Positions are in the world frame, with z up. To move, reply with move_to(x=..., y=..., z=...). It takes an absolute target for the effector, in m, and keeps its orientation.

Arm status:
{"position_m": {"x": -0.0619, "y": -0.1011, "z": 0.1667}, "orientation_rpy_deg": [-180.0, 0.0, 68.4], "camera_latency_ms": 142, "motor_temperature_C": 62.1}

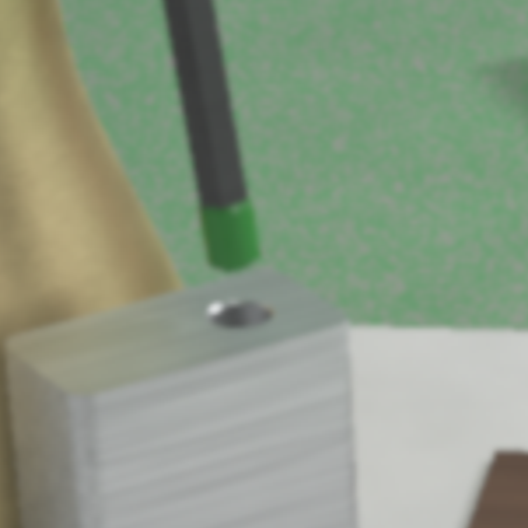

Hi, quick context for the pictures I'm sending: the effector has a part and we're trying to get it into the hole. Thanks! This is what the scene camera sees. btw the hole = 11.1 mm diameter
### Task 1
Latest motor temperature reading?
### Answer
62.1 C

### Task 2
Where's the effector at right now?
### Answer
{"x": -0.0619, "y": -0.1011, "z": 0.1667}
